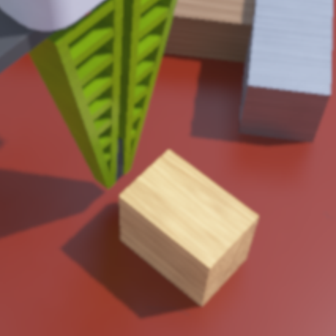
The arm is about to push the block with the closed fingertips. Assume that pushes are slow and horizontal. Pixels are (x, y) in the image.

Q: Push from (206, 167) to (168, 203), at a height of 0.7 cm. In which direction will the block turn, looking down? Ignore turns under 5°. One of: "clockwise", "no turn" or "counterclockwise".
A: counterclockwise
